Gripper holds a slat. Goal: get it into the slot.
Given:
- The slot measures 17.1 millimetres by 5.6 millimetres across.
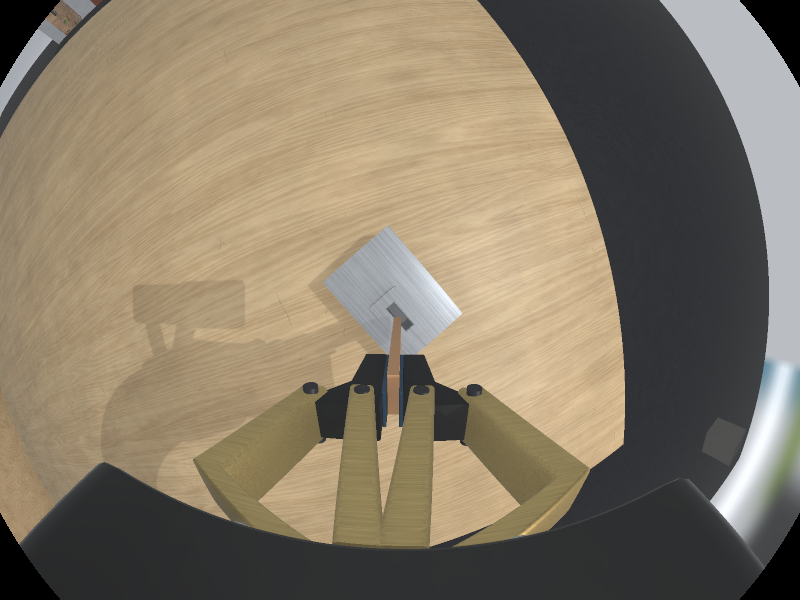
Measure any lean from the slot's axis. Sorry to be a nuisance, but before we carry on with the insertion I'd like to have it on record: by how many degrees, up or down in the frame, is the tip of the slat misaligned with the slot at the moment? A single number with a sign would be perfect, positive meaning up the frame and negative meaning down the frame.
+8°
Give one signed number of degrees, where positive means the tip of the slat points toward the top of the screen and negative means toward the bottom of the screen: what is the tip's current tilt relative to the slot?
8
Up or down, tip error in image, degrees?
Up 8°
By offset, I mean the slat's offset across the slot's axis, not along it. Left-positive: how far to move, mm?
-2.3 mm
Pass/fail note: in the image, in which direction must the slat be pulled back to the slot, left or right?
Right
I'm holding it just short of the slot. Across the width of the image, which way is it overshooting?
To the left.
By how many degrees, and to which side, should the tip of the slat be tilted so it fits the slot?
6° to the left
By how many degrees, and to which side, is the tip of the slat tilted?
6° to the right
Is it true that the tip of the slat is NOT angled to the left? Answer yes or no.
yes
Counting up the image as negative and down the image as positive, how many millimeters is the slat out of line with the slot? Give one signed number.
+6.3 mm
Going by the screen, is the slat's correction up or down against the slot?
The correction is up on the screen.
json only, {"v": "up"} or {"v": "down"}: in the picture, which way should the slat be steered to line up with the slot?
{"v": "up"}
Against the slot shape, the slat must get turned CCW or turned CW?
CCW
